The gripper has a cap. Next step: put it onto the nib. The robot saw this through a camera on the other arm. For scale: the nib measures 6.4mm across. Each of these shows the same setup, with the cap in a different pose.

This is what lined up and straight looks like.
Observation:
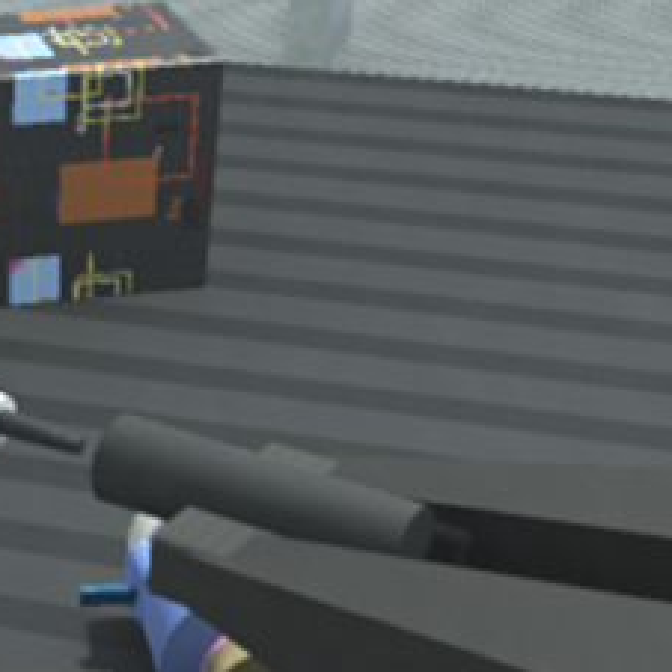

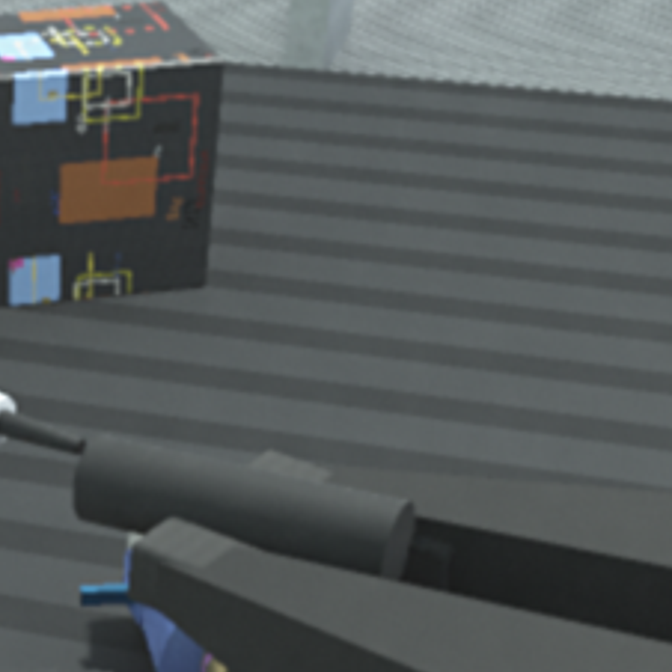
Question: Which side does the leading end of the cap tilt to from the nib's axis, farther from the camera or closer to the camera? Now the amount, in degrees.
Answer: 4 degrees closer
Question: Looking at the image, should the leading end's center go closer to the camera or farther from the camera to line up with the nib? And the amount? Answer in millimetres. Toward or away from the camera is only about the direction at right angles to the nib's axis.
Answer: 1.8 mm closer
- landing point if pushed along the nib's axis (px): [79, 474]

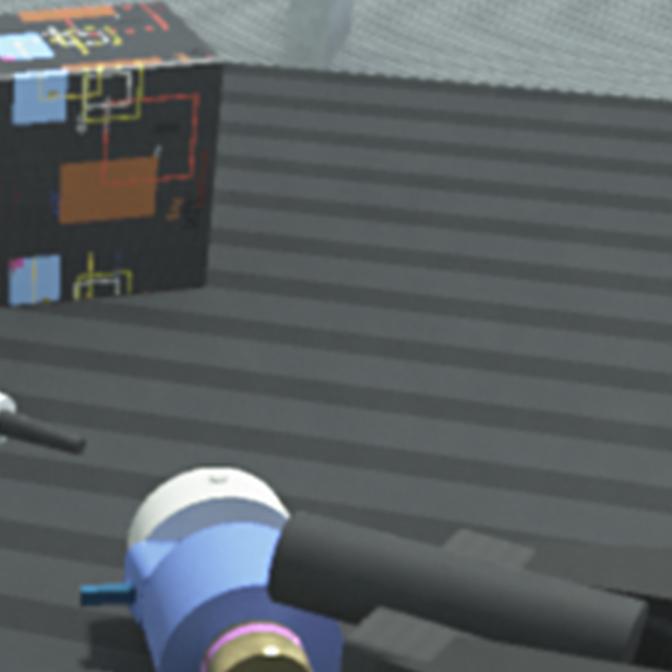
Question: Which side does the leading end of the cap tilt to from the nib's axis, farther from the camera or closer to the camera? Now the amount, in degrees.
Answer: 5 degrees closer
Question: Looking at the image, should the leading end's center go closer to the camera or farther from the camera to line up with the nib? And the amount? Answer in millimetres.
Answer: 0.6 mm farther
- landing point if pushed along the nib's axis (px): [66, 484]
